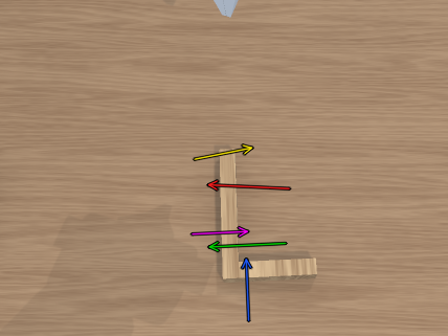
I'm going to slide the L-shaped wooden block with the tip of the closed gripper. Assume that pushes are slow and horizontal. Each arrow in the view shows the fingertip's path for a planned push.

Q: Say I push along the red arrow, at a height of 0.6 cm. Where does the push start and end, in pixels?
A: From (289, 188) to (208, 184)

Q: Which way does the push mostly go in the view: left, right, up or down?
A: left

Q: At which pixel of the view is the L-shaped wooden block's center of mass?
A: (246, 233)

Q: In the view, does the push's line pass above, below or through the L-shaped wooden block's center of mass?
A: Above it

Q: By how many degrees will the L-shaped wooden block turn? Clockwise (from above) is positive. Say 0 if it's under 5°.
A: -23
